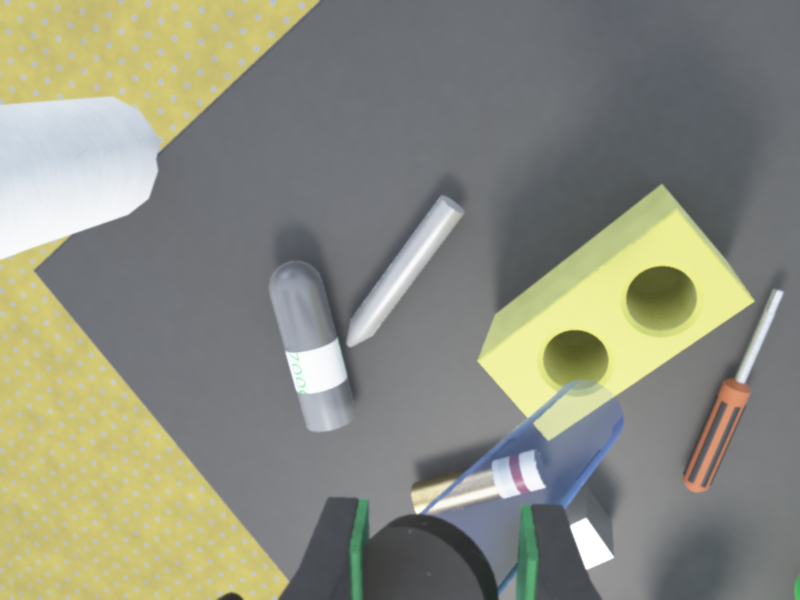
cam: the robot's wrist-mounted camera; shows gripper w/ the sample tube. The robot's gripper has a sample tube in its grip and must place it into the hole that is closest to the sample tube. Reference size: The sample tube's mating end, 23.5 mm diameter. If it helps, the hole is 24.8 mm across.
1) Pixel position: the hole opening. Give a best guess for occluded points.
x=575, y=361
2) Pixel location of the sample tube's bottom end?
x=587, y=414
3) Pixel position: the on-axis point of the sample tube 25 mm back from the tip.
x=564, y=439
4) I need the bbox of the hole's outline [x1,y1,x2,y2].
[542, 331, 609, 391]
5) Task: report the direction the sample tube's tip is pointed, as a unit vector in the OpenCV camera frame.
[0.48, -0.18, 0.86]
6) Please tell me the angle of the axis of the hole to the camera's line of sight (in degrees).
21°
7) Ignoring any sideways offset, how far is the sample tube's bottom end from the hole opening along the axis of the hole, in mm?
46 mm
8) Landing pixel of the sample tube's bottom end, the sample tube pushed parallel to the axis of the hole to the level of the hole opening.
x=588, y=362
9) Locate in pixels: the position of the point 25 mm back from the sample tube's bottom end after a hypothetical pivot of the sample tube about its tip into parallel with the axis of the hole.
x=587, y=451
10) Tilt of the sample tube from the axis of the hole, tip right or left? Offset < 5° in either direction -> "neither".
Right
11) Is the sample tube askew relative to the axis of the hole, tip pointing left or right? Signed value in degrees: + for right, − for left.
+16
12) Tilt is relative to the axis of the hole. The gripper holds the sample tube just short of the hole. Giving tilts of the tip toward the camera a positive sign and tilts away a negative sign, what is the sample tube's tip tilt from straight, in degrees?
-6°
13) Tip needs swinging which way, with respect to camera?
Toward the camera.
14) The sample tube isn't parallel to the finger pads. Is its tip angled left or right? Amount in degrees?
Right, 26°
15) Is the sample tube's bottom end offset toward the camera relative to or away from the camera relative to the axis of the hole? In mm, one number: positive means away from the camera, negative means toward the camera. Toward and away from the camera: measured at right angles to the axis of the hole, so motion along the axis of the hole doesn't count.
0
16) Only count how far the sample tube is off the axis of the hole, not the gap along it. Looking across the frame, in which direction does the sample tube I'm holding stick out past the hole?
To the right.
